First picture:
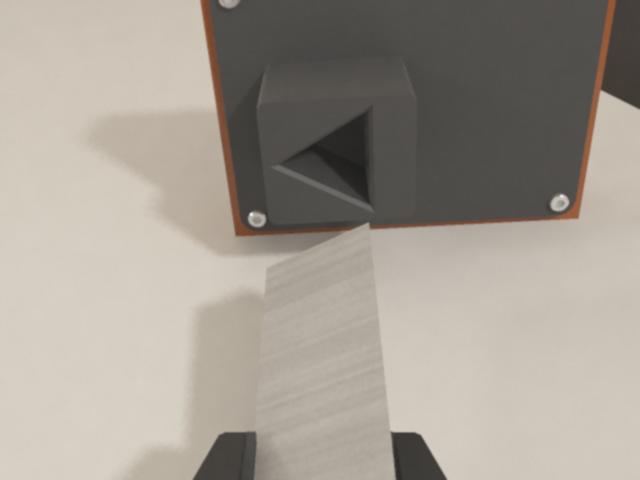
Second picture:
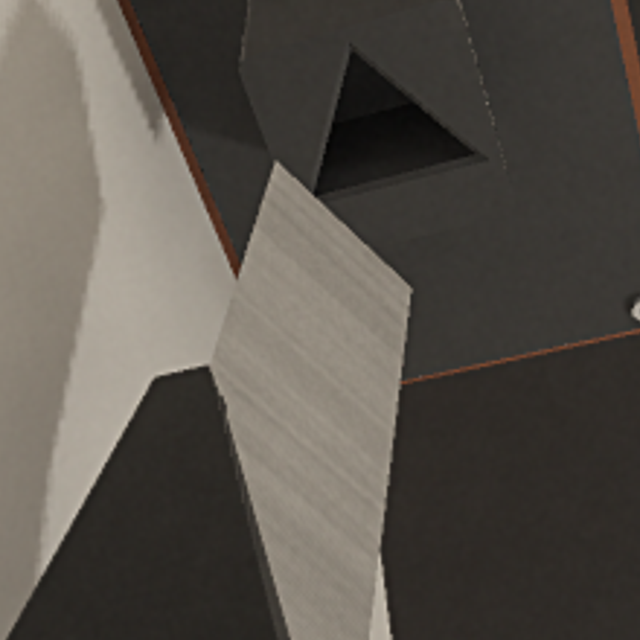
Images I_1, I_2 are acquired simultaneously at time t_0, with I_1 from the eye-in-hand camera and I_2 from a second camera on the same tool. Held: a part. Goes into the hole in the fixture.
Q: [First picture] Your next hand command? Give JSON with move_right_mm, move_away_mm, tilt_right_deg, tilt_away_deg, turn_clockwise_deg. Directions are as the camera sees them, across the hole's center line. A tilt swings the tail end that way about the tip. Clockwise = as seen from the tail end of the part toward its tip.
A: {"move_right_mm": 2.6, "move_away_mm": -10.7, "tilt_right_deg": 0, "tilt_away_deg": -8, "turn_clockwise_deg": -3}
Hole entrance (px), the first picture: (339, 163)
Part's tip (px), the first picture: (332, 267)
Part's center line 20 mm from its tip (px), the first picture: (335, 336)
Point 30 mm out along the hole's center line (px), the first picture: (343, 225)
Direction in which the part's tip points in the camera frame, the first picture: [-0.01, -0.65, 0.76]
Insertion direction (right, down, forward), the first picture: [0.00, -0.54, 0.84]
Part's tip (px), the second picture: (304, 253)
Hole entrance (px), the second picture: (379, 138)
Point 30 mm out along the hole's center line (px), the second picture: (389, 251)
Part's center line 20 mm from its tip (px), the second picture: (278, 356)
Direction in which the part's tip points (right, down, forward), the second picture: [0.20, -0.52, 0.83]
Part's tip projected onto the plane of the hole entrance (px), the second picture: (307, 142)
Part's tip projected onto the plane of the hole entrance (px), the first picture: (330, 201)
